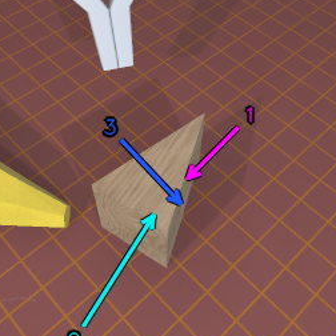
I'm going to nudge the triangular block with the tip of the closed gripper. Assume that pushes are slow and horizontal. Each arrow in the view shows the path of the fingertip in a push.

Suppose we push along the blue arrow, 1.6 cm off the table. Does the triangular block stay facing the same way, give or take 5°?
No.
